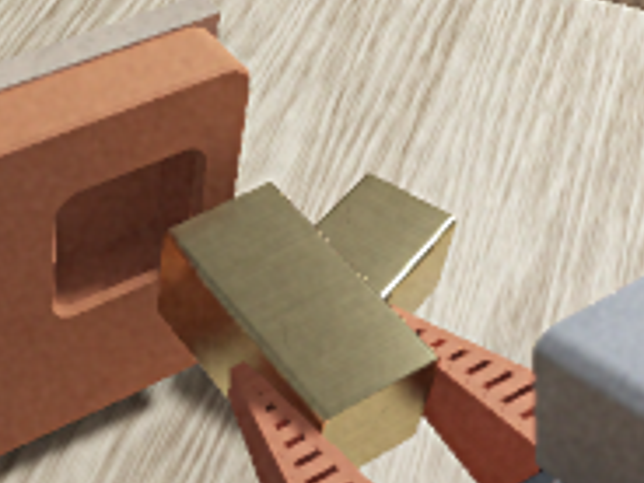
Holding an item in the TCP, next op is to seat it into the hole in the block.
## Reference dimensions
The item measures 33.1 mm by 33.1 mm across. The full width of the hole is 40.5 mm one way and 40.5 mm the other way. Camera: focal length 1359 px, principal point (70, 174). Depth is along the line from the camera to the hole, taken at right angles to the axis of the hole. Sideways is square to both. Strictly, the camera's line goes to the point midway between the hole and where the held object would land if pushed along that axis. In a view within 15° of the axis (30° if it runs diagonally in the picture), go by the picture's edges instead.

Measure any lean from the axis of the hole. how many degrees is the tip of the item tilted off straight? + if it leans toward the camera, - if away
+2.8°

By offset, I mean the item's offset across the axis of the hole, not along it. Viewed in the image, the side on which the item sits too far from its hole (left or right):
Right

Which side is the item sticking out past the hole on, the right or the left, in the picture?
right

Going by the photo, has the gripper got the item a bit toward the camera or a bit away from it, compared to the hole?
A bit away from the camera, 10 mm.

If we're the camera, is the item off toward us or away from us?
away from us

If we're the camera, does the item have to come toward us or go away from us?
toward us
